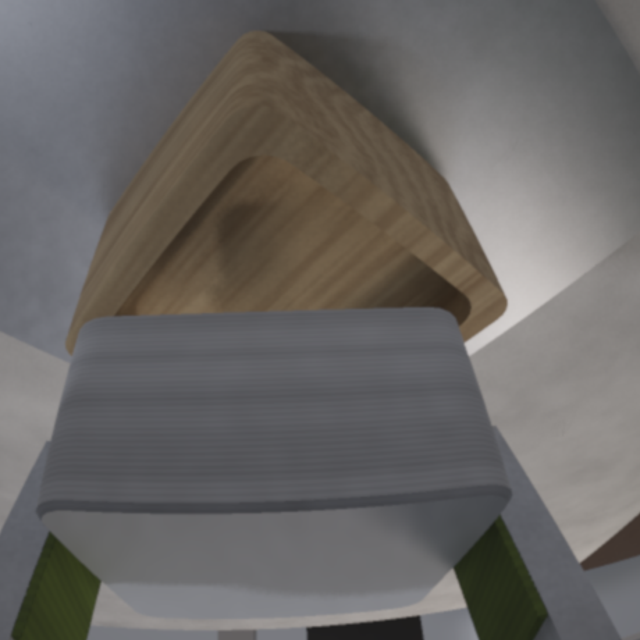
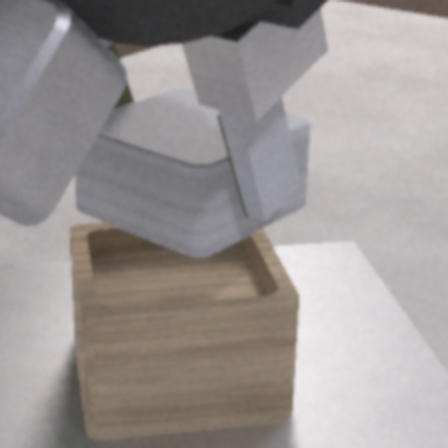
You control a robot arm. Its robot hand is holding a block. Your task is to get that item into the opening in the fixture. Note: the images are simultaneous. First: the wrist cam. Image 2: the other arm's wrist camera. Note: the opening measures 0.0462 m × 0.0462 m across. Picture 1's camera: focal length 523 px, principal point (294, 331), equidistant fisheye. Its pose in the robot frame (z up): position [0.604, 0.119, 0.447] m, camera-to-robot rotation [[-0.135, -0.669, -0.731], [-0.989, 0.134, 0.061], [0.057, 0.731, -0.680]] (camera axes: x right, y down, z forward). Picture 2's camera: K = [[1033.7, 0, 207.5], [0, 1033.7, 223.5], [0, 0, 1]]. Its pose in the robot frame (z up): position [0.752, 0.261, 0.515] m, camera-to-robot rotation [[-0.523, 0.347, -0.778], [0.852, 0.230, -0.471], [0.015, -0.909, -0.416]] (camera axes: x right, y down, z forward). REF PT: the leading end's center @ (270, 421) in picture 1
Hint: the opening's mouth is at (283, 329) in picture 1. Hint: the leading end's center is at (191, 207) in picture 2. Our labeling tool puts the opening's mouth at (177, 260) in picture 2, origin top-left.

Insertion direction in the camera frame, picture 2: [-0.02, 0.91, 0.42]

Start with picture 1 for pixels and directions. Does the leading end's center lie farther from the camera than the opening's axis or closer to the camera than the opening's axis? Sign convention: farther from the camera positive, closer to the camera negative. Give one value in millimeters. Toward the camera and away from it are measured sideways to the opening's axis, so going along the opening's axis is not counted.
2.6

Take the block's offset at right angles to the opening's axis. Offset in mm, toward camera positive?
-2.6 mm
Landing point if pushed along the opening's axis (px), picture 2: (191, 259)
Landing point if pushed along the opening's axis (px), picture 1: (268, 340)

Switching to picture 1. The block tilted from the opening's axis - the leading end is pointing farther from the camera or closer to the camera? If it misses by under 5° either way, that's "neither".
neither

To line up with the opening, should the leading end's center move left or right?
Right

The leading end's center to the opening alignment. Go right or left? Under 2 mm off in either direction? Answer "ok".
Right
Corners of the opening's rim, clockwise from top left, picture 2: (84, 229), (243, 220), (282, 294), (99, 308)
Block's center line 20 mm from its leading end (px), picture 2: (192, 135)
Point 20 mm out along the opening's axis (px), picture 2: (178, 191)
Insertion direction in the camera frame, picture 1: [-0.06, -0.73, 0.68]
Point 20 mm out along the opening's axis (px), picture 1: (289, 438)
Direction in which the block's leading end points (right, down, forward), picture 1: [-0.06, -0.73, 0.68]
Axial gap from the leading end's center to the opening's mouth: 15.4 mm
